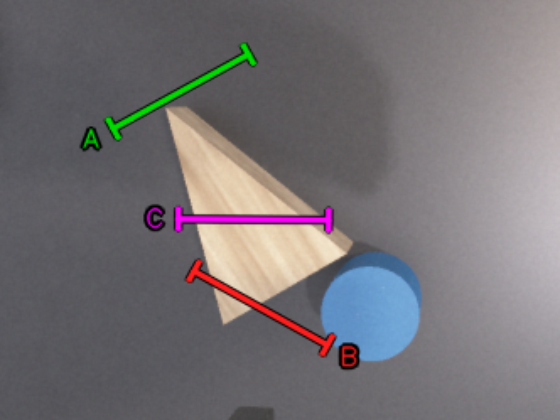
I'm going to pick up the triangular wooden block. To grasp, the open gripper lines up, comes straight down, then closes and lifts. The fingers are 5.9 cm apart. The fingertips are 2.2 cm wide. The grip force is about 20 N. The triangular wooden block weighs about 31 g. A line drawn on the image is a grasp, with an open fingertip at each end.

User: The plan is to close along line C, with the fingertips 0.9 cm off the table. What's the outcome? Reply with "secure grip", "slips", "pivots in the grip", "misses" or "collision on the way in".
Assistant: collision on the way in
